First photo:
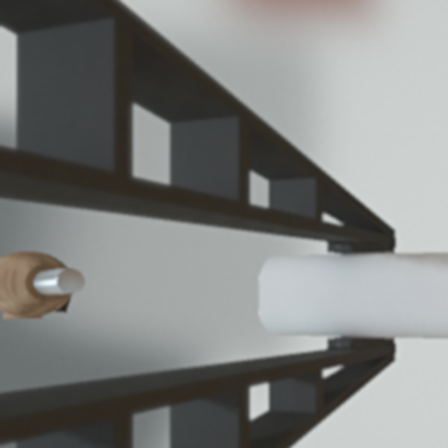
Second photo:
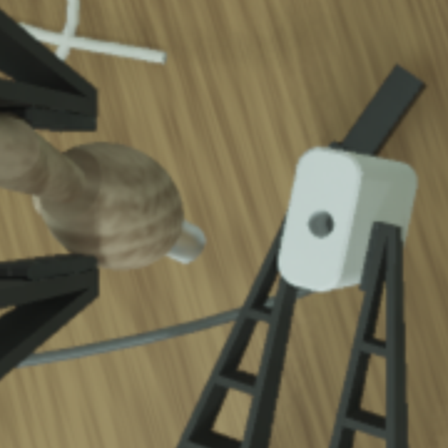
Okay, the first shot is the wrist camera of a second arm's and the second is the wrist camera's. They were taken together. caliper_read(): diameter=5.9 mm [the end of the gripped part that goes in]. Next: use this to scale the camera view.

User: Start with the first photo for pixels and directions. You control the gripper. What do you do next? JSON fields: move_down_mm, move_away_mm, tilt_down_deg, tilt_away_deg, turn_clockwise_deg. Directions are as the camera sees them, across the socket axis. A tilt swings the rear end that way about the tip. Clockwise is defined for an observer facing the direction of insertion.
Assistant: {"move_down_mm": 2.4, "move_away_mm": 2.0, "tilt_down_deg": -2, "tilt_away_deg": -15, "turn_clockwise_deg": 0}
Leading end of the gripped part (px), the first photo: (70, 280)
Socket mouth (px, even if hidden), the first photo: (304, 290)
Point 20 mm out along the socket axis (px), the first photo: (223, 291)
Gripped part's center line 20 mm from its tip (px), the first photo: (31, 284)
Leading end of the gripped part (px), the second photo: (188, 243)
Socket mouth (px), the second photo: (321, 224)
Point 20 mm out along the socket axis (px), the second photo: (283, 225)
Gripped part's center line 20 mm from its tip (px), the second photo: (120, 209)
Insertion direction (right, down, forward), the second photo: [0.39, 0.02, 0.92]
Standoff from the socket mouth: 60 mm
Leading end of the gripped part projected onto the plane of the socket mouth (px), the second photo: (329, 236)
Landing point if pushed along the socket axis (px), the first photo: (298, 278)
